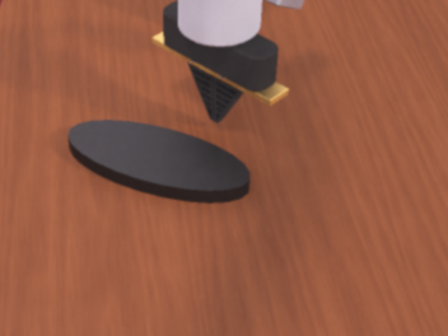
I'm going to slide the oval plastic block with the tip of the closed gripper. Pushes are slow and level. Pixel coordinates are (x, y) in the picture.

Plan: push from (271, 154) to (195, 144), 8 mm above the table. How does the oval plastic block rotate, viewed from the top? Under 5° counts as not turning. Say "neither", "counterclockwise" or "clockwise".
neither
